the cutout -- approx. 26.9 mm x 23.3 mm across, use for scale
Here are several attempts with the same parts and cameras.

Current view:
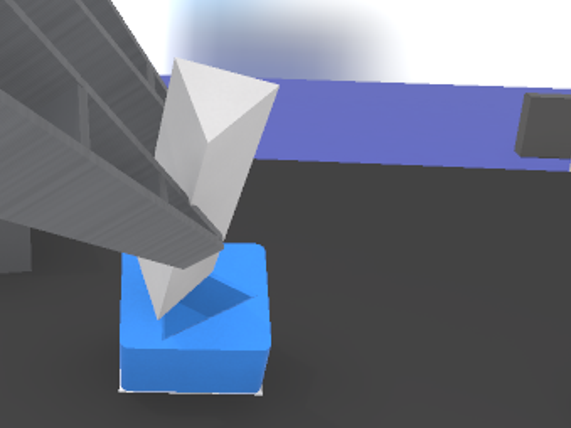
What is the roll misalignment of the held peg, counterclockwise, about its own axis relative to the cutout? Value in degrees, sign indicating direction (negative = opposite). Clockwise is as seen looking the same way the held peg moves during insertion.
17.6

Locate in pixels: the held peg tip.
(168, 280)

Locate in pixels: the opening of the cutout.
(194, 294)

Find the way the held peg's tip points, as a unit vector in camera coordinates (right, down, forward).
[-0.11, 0.45, 0.88]

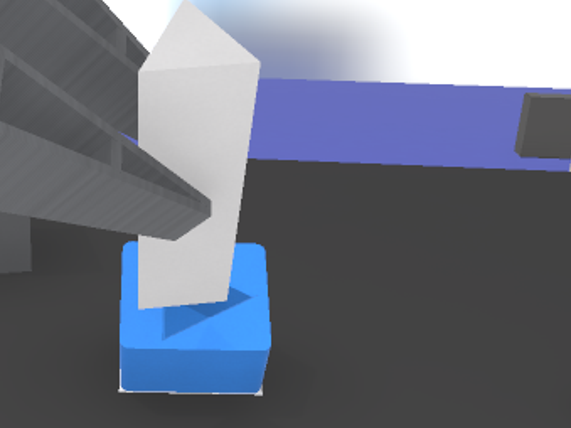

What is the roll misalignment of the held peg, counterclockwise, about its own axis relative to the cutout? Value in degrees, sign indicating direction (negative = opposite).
-22.3

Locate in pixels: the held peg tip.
(178, 284)

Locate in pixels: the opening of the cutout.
(194, 294)

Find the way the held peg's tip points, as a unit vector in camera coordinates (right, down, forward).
[0.00, 0.55, 0.84]

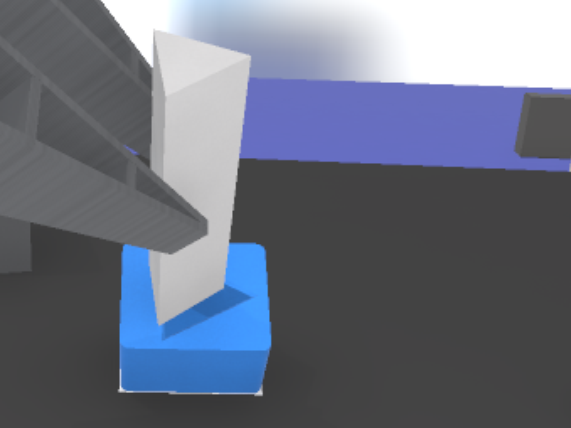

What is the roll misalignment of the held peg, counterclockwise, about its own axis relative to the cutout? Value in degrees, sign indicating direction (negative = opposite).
7.0

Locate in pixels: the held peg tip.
(177, 291)

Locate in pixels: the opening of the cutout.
(194, 294)

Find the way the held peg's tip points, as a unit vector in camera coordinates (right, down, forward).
[-0.01, 0.60, 0.80]

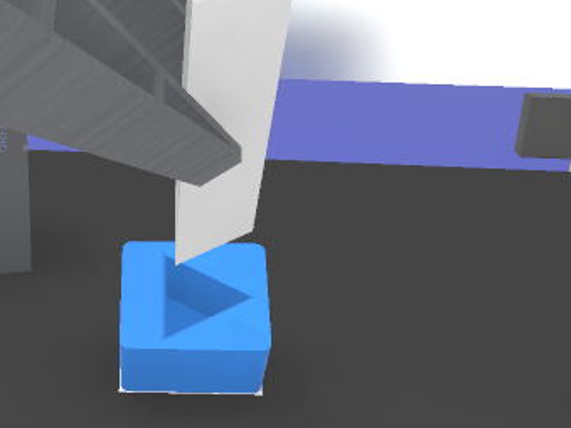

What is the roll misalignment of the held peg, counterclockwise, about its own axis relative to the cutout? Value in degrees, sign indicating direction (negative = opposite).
0.0

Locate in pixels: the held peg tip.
(200, 229)

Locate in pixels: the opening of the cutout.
(194, 294)

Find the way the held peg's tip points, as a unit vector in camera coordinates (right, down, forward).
[-0.01, 0.55, 0.84]
